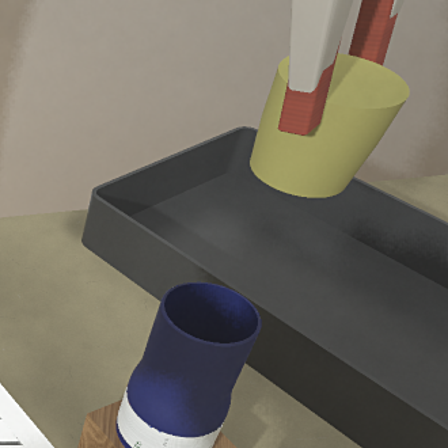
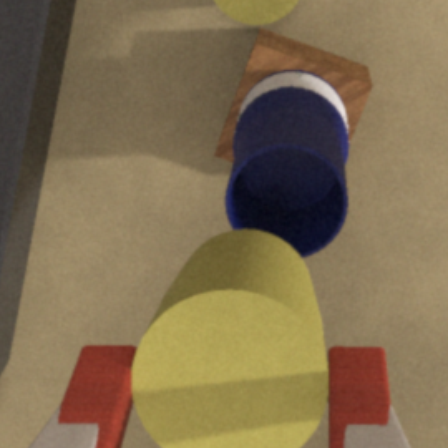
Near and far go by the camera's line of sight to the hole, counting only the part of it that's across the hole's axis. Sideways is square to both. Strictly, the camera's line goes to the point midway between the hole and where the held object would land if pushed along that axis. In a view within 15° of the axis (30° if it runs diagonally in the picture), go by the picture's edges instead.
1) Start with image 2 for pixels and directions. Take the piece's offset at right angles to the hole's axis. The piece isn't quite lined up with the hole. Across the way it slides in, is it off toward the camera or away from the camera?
toward
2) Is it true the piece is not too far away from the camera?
Yes
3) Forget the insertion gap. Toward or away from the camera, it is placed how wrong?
Too much toward the camera
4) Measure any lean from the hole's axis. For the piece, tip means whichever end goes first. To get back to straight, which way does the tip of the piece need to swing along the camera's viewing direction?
Toward the camera
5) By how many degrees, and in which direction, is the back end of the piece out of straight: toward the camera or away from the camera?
2°, toward the camera
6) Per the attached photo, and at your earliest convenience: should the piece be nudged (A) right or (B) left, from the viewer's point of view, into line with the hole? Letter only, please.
A
